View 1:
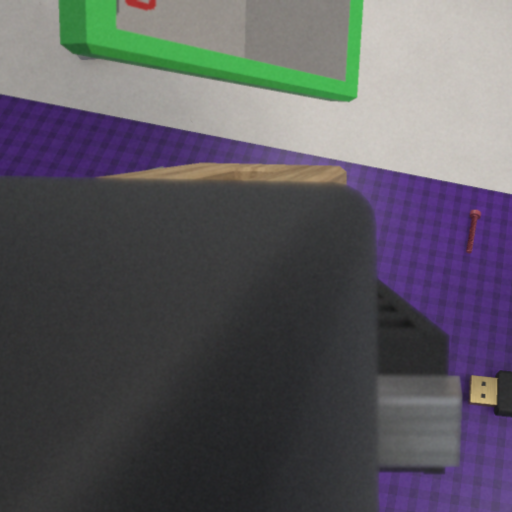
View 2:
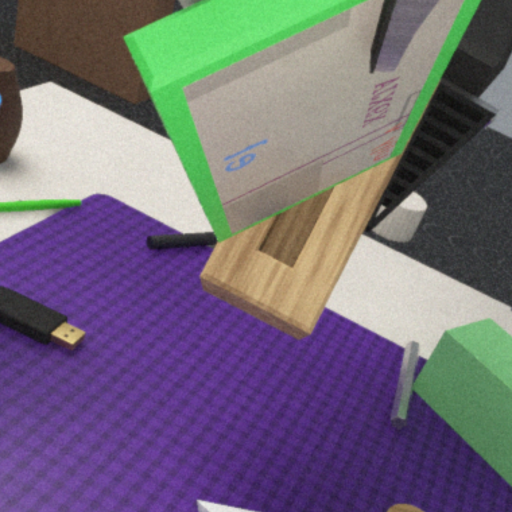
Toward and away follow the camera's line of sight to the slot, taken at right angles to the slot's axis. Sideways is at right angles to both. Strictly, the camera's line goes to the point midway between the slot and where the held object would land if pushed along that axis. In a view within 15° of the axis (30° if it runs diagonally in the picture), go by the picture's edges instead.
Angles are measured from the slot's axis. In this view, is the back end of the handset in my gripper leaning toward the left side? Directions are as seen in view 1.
No
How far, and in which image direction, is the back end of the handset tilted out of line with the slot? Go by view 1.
5° to the right
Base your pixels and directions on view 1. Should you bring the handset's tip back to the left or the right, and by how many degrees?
The right, 5°
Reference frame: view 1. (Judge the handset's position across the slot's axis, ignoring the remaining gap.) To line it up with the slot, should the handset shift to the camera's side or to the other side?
the camera's side
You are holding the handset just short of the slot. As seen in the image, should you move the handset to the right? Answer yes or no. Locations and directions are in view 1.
No
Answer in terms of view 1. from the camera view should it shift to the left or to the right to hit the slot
to the left
